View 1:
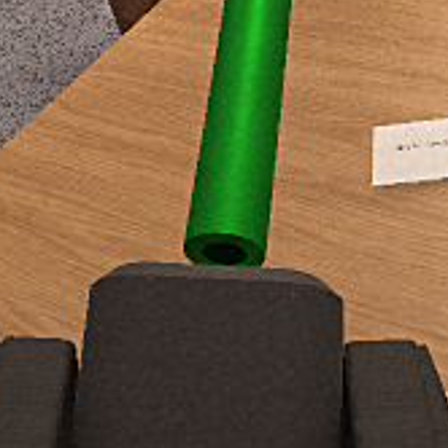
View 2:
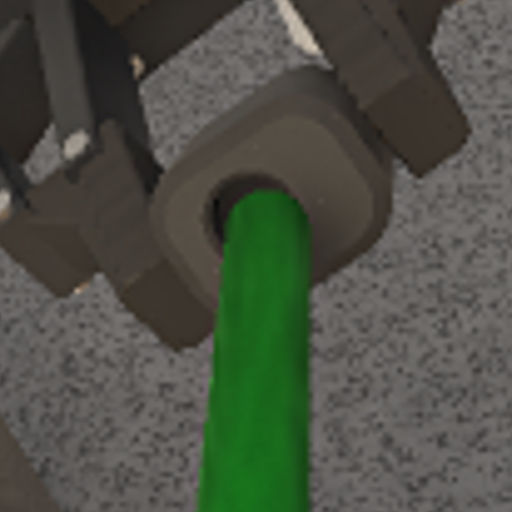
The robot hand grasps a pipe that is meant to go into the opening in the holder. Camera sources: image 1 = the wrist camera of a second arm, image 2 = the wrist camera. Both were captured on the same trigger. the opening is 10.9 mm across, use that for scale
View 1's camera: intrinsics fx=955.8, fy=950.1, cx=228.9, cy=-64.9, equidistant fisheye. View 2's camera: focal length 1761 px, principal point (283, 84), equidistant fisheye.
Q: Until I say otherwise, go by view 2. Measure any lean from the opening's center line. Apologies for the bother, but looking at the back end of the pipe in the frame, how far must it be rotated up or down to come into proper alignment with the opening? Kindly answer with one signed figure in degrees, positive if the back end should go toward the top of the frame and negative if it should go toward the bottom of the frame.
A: +9.1°
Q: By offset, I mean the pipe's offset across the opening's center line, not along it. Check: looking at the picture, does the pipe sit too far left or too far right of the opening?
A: Too far right
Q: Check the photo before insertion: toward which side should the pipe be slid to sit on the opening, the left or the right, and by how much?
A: The left, 3 mm
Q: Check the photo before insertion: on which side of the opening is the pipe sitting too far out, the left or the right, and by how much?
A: The right, 3 mm
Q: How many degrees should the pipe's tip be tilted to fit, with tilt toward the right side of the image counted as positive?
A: 3.7°
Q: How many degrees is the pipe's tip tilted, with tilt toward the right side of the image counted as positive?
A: -3.7°
